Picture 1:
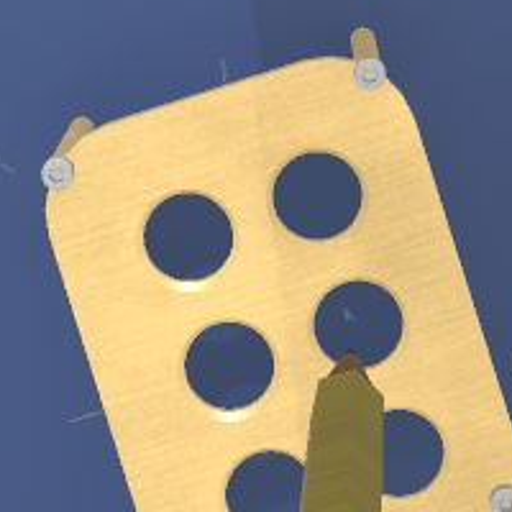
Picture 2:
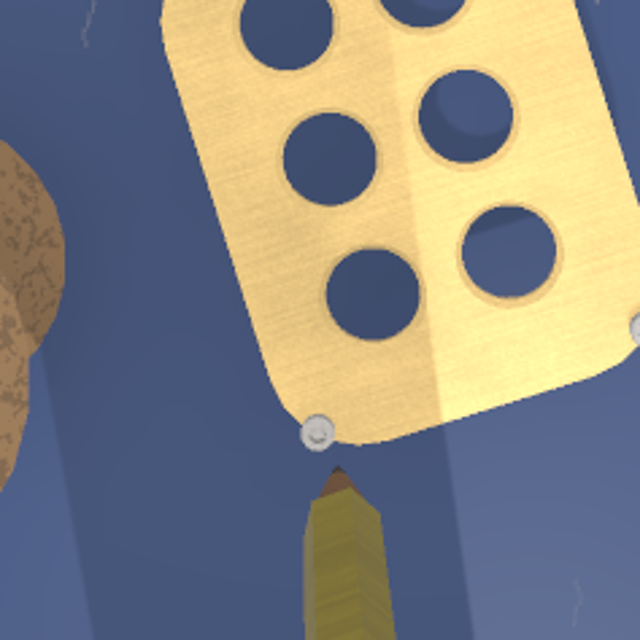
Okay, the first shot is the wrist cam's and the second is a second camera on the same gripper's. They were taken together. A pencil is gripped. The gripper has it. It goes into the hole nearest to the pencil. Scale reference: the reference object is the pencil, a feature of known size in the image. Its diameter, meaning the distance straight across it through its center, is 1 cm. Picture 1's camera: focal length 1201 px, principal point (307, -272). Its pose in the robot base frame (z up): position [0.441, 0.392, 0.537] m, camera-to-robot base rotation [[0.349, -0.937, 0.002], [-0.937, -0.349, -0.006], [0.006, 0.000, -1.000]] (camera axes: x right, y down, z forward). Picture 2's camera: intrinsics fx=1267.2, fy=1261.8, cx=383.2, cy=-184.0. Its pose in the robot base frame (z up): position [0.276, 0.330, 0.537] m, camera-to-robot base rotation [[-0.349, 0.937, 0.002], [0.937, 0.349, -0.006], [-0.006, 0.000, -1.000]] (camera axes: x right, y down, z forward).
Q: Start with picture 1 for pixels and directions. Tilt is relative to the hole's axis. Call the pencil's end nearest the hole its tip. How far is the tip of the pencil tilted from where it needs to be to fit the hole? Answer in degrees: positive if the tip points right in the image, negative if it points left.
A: +4°
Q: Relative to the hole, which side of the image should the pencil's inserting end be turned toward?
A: Left
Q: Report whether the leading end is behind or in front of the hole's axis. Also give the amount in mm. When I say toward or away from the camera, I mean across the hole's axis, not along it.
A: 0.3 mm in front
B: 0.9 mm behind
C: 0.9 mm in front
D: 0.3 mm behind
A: C
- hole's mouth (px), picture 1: (317, 198)
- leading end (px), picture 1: (350, 351)
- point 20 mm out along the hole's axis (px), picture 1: (319, 244)
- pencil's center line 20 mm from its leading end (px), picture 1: (345, 434)
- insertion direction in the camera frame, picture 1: [-0.01, 0.00, 1.00]
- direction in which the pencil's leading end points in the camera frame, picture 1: [0.07, 0.00, 1.00]
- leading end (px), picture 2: (337, 469)
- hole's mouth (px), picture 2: (372, 297)
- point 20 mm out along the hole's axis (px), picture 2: (371, 343)
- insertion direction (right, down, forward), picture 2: [0.01, 0.00, 1.00]
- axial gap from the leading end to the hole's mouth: 57.9 mm
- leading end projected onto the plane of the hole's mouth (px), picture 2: (351, 303)
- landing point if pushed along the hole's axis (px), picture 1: (338, 193)
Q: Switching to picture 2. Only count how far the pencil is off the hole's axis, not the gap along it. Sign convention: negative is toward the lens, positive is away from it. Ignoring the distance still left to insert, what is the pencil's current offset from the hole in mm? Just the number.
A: 1.3
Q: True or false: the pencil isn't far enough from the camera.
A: False
